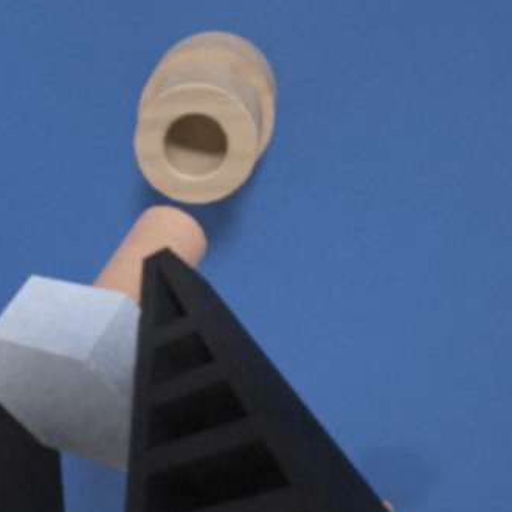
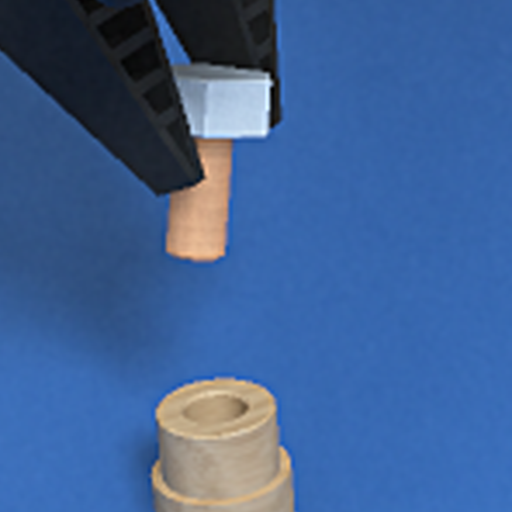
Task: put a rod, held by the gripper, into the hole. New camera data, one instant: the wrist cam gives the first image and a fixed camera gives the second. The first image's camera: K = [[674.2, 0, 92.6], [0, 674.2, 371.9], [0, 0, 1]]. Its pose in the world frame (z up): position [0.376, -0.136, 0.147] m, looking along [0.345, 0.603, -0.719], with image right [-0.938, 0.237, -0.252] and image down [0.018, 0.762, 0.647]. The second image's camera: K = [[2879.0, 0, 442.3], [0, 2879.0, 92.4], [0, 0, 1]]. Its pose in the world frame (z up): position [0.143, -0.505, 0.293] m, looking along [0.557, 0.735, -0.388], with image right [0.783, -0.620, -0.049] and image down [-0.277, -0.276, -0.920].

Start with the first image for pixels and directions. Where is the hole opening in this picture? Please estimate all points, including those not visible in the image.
(194, 147)
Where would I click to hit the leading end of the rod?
(173, 233)
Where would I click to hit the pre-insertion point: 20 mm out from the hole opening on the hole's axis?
(177, 197)
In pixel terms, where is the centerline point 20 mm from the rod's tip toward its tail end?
(113, 325)
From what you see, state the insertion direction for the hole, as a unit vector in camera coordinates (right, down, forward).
[0.25, -0.65, 0.72]
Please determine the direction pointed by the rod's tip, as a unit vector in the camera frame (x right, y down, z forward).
[0.46, -0.73, 0.50]
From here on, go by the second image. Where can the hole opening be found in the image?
(215, 407)
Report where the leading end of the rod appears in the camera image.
(195, 256)
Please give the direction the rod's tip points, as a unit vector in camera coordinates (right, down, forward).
[-0.08, 0.99, 0.11]
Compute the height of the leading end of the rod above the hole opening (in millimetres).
33.0
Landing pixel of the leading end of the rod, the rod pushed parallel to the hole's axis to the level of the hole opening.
(209, 410)
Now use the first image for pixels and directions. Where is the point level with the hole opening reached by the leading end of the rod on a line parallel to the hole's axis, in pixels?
(203, 144)
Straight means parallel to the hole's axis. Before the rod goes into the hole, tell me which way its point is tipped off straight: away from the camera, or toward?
Toward
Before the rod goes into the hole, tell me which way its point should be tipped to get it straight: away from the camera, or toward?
Away
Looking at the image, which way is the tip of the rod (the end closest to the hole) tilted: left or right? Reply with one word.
right
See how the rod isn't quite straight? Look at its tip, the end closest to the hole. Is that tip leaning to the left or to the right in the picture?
Right
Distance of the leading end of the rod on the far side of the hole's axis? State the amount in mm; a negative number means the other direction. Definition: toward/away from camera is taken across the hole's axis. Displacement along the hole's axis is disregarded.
-1.1
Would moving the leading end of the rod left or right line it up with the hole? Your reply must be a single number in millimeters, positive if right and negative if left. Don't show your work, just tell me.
-1.3
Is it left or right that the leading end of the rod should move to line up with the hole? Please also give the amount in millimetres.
1.3 mm left
